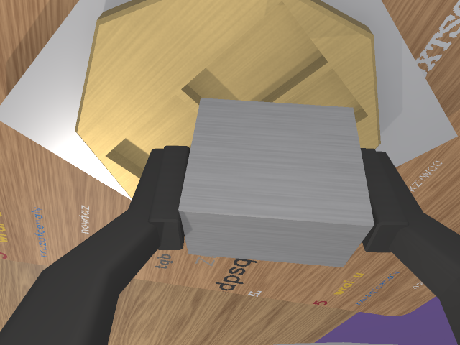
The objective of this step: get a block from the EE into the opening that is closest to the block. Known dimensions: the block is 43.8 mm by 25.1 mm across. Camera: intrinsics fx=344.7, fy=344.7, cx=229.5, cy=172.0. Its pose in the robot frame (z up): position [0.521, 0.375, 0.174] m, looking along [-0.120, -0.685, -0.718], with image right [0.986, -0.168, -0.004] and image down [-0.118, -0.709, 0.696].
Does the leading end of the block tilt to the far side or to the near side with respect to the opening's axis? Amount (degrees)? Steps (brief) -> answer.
If it were straight, the block would be seen about 38° from end-on
It's seen about 47° from end-on
Its rear end leans 47 - 38 = 9° to the far side, so its leading end points to the near side
=> 9° to the near side
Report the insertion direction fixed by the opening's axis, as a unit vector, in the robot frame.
[0.00, 0.00, -1.00]
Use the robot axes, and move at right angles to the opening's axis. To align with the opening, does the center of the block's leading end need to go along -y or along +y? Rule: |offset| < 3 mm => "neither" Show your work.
Move right ≈ -4.4 mm, along [1.00, -0.01, 0.00]
Move to the far side ≈ -7.1 mm, along [-0.01, -1.00, 0.00]
y: -4.4 × -0.01 + -7.1 × -1.0 = 7.1 mm
=> +y
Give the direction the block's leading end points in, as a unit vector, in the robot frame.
[0.11, 0.15, -0.98]
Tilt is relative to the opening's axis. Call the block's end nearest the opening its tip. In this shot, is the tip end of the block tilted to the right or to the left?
It's tilted to the right.
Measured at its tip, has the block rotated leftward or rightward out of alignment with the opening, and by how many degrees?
Rightward, 6°
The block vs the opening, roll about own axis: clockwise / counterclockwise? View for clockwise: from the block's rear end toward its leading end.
clockwise
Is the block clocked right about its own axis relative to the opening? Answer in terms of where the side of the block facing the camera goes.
yes
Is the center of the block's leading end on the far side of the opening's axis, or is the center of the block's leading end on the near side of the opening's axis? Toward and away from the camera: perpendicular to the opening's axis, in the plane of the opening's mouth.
far side
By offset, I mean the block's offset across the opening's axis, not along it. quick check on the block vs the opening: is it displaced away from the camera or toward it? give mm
away from the camera, 7.1 mm
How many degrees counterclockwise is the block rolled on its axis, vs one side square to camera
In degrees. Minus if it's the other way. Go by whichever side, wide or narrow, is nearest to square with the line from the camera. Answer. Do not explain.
-5
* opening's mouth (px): (252, 76)
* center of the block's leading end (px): (271, 131)
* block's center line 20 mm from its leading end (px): (270, 183)
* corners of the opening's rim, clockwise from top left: (181, 89), (282, 0), (328, 62), (230, 132)
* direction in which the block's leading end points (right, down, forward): [0.09, -0.80, 0.59]
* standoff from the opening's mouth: 24.0 mm
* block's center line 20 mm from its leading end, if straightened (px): (277, 176)
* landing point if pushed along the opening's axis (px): (266, 91)
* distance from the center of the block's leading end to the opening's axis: 8.3 mm
